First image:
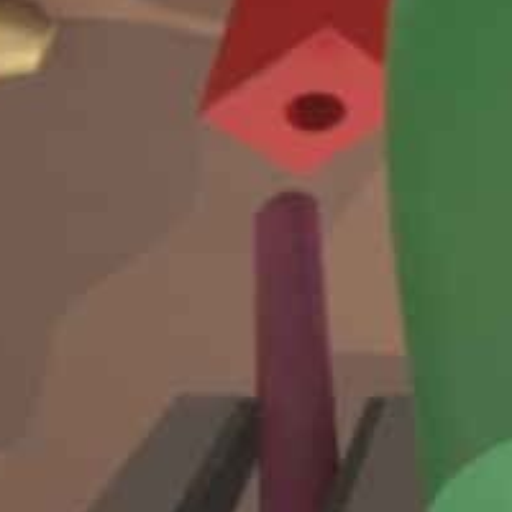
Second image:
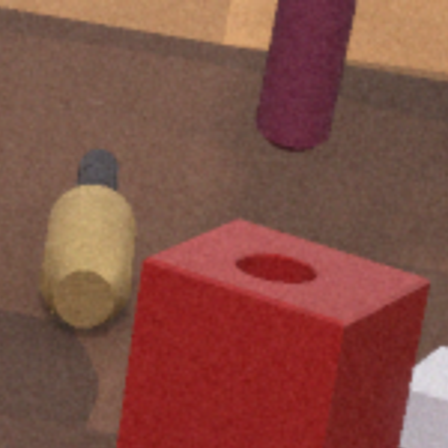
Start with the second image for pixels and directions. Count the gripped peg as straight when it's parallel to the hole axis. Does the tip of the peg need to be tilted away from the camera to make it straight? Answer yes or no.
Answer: no
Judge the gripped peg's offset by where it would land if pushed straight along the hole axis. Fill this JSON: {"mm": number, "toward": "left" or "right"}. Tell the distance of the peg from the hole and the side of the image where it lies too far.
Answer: {"mm": 0.9, "toward": "left"}
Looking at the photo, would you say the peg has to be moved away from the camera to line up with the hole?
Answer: No
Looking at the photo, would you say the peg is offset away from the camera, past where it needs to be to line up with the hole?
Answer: Yes
